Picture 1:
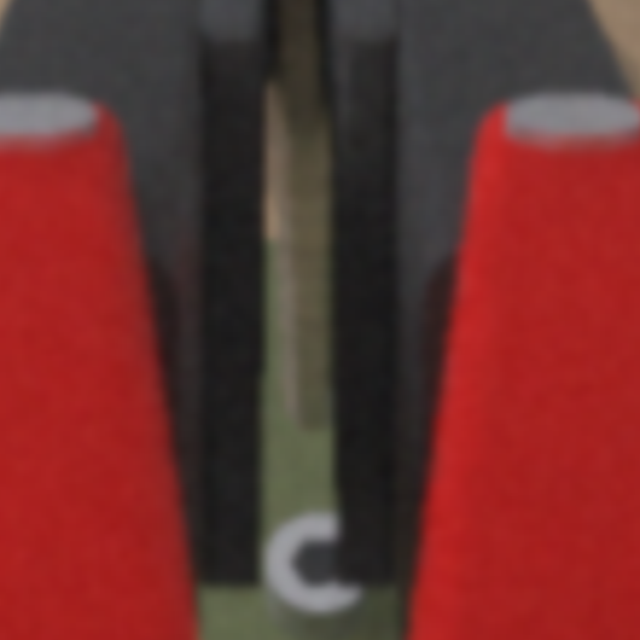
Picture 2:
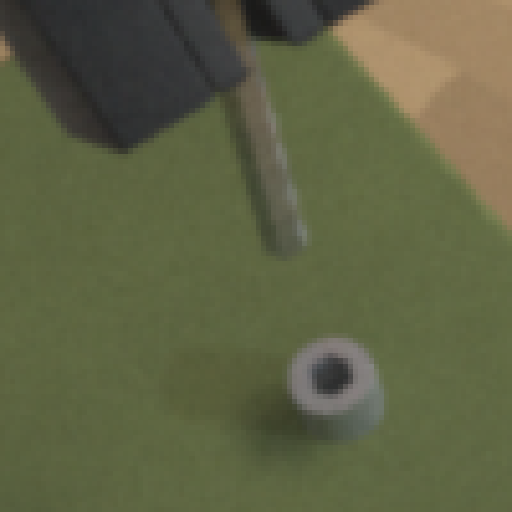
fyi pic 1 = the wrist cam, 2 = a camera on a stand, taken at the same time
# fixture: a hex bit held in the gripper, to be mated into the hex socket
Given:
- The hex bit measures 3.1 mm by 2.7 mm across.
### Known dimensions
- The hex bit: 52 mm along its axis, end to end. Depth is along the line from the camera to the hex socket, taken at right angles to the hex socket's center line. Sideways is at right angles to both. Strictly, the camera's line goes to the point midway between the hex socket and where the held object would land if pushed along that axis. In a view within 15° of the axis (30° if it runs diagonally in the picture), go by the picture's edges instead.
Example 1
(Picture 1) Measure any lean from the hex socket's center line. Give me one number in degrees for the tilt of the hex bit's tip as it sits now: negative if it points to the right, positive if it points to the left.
-2°
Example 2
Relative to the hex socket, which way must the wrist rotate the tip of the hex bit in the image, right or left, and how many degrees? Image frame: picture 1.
Left, 2 degrees
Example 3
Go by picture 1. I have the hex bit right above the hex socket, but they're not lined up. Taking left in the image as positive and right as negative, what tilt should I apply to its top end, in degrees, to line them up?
-2°
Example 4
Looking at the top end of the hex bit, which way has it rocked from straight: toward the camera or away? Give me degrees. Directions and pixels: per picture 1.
Away from the camera, 5°
